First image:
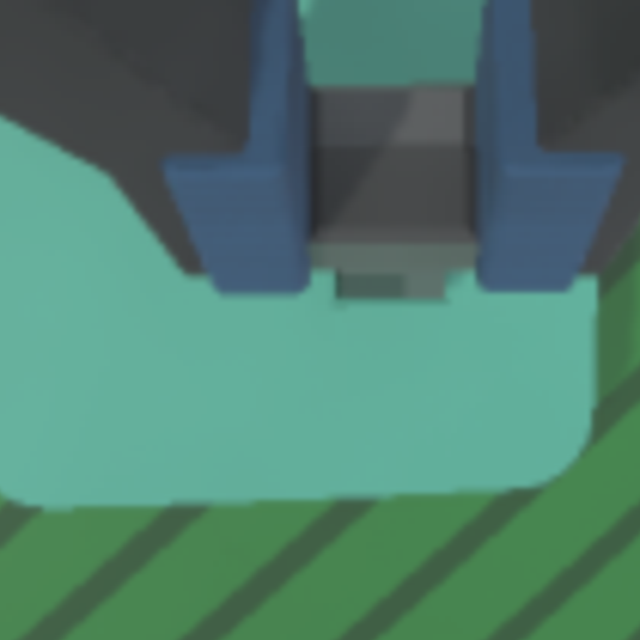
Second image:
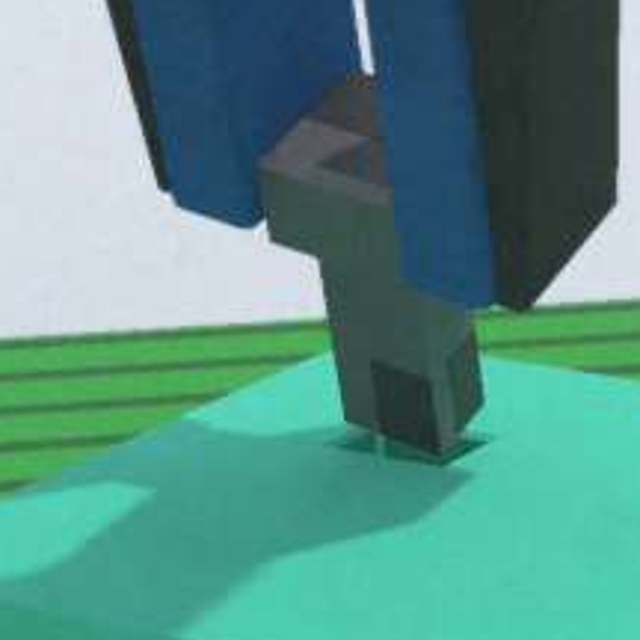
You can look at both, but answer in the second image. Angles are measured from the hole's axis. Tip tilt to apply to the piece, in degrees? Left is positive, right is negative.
+5°
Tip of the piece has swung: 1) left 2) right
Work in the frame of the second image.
2
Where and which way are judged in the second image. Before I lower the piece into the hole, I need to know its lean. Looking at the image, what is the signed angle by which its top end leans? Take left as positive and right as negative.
5°
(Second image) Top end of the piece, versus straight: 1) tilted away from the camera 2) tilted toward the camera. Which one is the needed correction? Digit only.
1
